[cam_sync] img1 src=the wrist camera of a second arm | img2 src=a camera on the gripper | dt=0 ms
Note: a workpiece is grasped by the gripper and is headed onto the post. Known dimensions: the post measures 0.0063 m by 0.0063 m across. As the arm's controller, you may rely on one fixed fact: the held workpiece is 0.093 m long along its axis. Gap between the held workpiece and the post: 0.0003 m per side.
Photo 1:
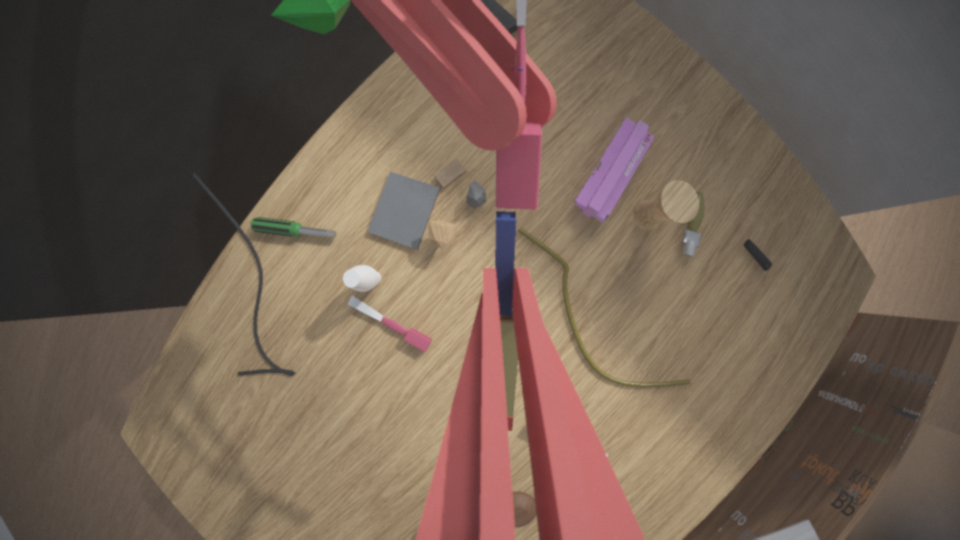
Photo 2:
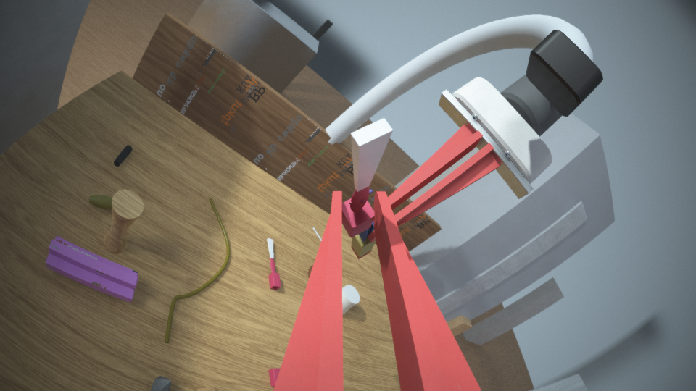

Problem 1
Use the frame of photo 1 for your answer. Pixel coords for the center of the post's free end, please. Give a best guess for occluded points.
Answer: [505, 215]
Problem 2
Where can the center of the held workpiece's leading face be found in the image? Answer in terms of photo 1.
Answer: [516, 200]
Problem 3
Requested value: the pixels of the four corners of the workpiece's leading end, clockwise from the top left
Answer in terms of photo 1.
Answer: [497, 190], [536, 192], [537, 210], [495, 208]
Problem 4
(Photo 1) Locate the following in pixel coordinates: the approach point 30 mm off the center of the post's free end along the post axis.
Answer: [507, 120]
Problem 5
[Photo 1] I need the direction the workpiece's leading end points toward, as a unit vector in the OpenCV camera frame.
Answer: [0.01, 0.81, 0.59]
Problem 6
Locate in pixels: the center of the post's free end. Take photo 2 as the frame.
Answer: [368, 222]
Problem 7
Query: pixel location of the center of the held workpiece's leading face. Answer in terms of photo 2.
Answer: [355, 222]
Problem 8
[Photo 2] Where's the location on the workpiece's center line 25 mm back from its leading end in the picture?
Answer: [357, 209]
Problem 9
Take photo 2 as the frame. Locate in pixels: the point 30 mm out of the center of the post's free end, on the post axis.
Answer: [372, 207]
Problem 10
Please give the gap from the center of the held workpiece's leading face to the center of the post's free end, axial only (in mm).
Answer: 2
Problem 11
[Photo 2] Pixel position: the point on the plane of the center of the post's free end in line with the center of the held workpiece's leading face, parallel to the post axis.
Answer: [355, 223]
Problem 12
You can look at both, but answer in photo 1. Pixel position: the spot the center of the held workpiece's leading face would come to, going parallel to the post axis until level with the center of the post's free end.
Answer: [516, 206]
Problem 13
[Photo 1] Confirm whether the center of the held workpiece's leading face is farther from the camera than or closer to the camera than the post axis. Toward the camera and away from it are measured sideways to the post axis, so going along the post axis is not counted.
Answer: farther
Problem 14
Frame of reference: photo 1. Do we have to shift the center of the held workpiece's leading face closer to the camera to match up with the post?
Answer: yes
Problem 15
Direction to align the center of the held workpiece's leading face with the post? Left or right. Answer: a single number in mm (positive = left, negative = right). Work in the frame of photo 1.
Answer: 3
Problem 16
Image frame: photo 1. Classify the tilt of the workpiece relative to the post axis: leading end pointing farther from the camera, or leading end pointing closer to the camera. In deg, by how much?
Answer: 2 degrees farther
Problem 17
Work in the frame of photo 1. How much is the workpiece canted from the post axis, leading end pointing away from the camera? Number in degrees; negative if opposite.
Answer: 2
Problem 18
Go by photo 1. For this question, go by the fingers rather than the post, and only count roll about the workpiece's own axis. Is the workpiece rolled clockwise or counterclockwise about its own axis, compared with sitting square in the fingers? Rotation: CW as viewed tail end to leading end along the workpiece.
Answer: counterclockwise
